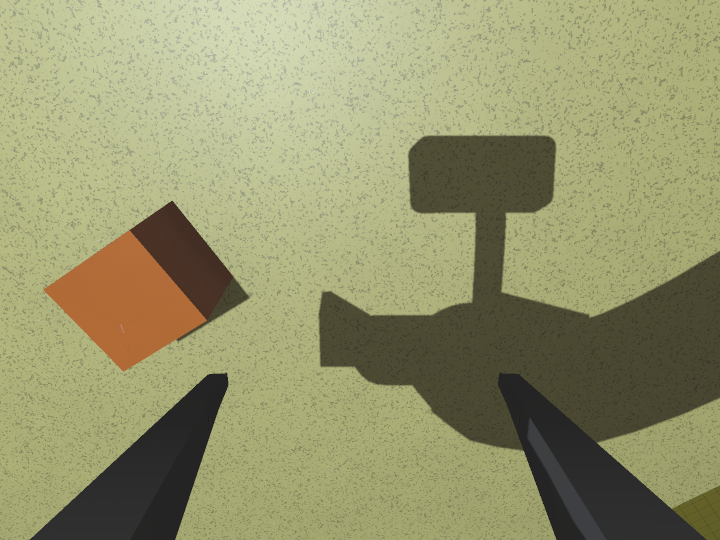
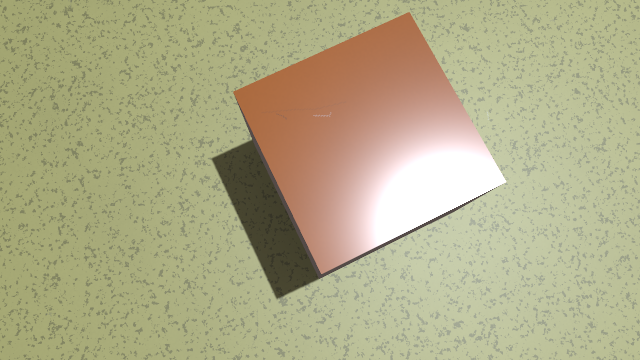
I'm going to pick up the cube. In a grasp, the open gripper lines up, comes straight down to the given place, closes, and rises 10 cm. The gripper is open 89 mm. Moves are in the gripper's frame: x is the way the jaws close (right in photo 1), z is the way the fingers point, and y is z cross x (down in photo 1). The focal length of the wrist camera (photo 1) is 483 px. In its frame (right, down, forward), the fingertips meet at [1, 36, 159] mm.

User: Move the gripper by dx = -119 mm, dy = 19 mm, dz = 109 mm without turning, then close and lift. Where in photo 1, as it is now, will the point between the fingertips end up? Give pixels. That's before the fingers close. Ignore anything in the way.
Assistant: [144, 291]

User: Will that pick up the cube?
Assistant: Yes.

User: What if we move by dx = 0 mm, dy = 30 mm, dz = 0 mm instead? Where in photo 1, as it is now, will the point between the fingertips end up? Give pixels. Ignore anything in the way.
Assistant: [363, 449]

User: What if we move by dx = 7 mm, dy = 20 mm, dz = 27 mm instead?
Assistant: [379, 381]

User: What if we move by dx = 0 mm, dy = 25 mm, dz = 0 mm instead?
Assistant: [363, 438]

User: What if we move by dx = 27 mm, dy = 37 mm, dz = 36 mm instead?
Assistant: [425, 401]

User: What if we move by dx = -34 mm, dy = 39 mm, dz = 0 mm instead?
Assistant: [268, 468]

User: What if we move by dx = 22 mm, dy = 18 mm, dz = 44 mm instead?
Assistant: [413, 353]

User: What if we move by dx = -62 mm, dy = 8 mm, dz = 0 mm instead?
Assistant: [177, 398]
